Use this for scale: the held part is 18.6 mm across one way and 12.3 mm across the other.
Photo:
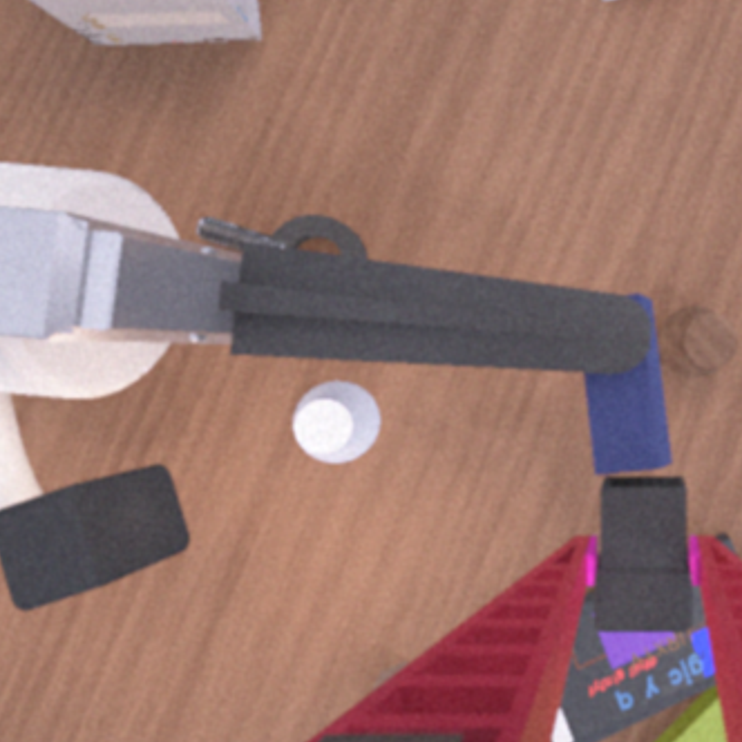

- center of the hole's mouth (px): (643, 481)
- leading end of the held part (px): (634, 469)
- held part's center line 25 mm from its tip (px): (623, 379)
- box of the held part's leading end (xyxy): [594, 463, 672, 475]
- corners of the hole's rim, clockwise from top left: (609, 476), (678, 476), (680, 486), (606, 486)
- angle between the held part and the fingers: 78°
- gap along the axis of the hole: 3.3 mm
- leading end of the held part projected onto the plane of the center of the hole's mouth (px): (634, 481)
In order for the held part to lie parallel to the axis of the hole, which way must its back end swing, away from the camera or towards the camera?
towards
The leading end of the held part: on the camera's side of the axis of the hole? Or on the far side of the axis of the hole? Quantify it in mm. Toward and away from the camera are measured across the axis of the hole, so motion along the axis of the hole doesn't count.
Can't tell exactly from this view: probably between 7.0 mm to the camera's side and 7.0 mm to the far side. A closer look or another angle would help.
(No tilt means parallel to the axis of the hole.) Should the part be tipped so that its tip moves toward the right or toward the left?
Its tip should move toward the left.
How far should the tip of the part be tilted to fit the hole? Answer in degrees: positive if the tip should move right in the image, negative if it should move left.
-7°
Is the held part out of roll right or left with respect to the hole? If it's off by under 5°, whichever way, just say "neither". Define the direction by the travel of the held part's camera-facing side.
left
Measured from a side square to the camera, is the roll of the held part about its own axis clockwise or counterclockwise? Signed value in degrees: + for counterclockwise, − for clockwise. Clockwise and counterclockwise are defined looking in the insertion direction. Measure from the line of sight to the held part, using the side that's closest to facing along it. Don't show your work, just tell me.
-19
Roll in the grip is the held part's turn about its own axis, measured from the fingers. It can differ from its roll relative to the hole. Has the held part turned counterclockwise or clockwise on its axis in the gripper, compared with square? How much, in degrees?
clockwise, 17°
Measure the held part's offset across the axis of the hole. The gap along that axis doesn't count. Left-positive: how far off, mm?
2.6 mm
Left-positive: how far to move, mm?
-2.6 mm
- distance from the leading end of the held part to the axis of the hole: 2.6 mm
